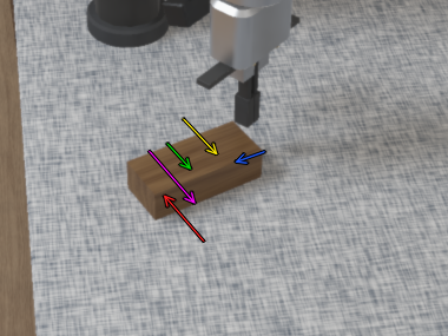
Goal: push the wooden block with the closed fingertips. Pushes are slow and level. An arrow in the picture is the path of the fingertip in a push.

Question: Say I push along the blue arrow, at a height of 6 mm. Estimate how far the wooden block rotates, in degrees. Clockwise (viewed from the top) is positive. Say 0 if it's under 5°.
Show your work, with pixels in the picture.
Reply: The push goes from [264, 151] to [236, 161].
In the picture, it goes mostly left.
The center of mass is at [195, 169]. Projected to the push's height, it's at [194, 177].
The push's line passes through the center of mass.
Pushing left, through the center of mass, slides it with almost no turn.
Answer: 0
